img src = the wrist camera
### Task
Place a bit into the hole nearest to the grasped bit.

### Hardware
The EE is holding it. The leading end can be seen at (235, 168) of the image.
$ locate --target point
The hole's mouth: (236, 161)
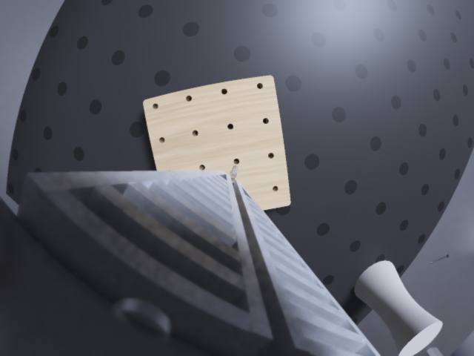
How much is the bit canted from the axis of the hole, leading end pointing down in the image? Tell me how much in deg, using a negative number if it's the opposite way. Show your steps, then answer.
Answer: Leading end at (235, 168)
30 mm back along its center line: (233, 175)
If it were straight, that would be at (236, 178)
The difference has a component of 2.9 px up in the image
At about 1.53 px/mm, that's 2.9 / 1.53 = 1.9 mm
Its tail end leans asin(1.9 / 30) = 4° that way, so its leading end points down in the image
Final answer: 4

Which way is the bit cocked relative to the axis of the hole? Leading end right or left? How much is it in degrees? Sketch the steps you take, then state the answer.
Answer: Leading end at (235, 168)
30 mm back along its center line: (233, 175)
If it were straight, that would be at (236, 178)
The difference has a component of 3.3 px left
At about 1.58 px/mm, that's 3.3 / 1.58 = 2.1 mm
Its tail end leans asin(2.1 / 30) = 4° that way, so its leading end points right
Final answer: right, 4°

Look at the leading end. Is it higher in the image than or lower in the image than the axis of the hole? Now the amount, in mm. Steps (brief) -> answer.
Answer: Leading end at (235, 168), hole at (236, 161)
Gap along the axis ≈ 14.4 mm
Pushed straight in, it lands at (235, 164)
Its miss has a component of 3.1 px down in the image
Scale that way ≈ 1.2 px/mm
Offset = 3.1 / 1.2 = 2.6 mm
Final answer: lower, 2.6 mm
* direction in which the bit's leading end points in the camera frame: [0.05, -0.19, 0.98]
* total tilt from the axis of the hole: 5°
